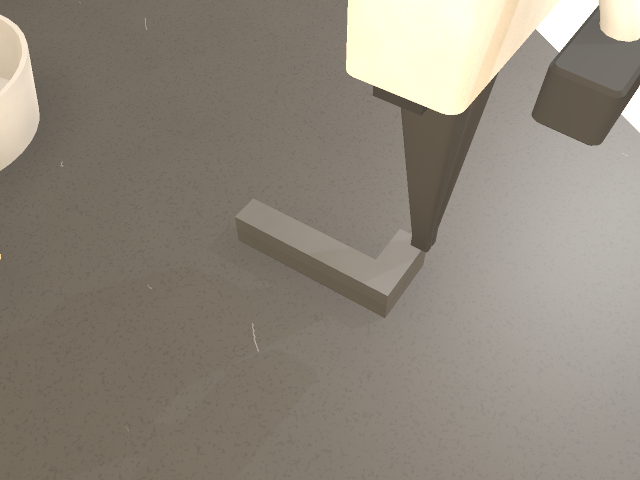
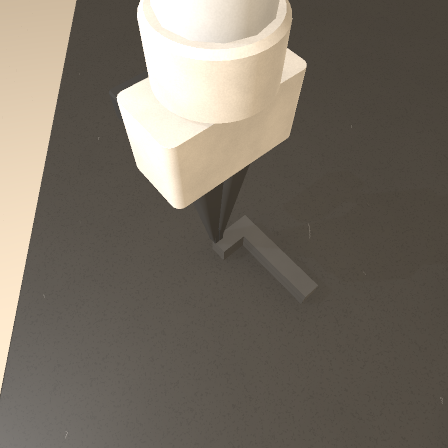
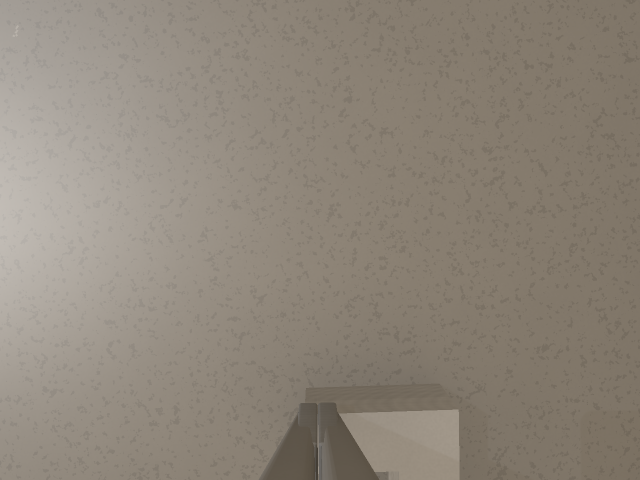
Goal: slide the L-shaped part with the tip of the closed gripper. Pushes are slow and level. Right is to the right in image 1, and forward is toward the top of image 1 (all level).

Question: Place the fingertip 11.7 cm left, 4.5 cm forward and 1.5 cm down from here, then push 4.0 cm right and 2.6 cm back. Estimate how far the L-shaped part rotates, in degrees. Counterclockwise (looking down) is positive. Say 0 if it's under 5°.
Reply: 0
